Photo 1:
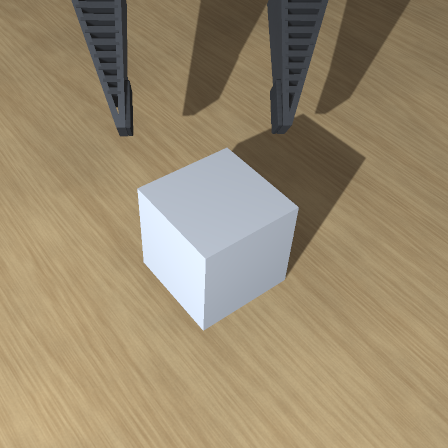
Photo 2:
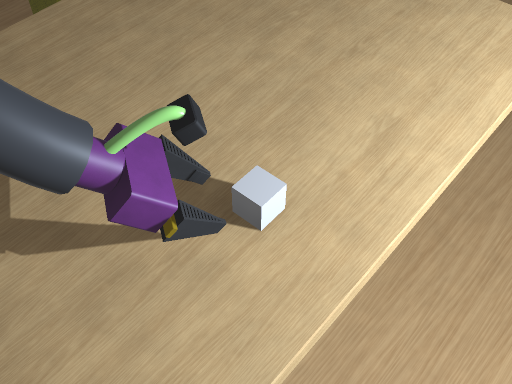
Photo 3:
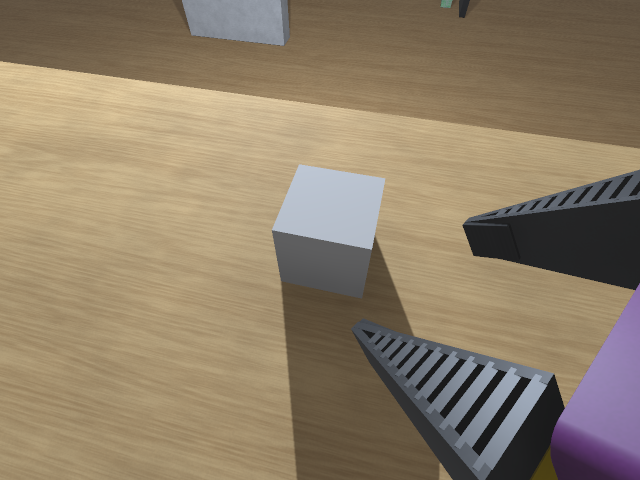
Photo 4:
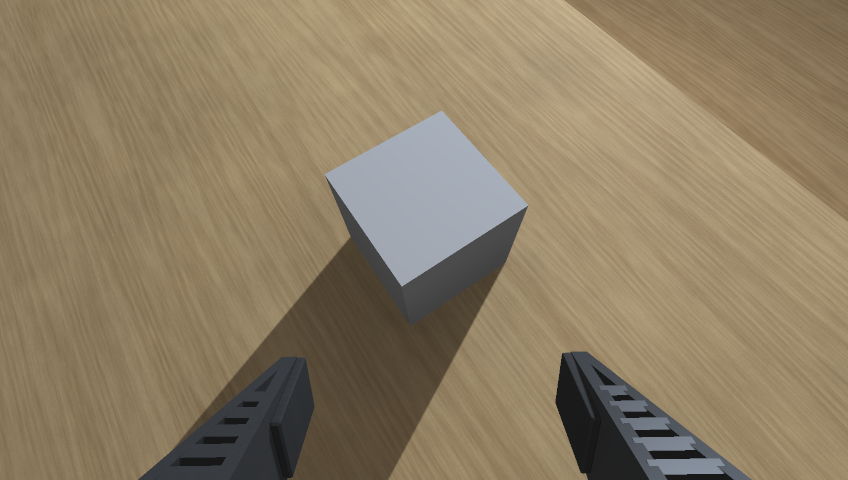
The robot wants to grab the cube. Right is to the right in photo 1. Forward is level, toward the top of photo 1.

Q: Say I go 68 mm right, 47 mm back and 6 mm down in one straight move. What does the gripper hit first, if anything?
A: The cube
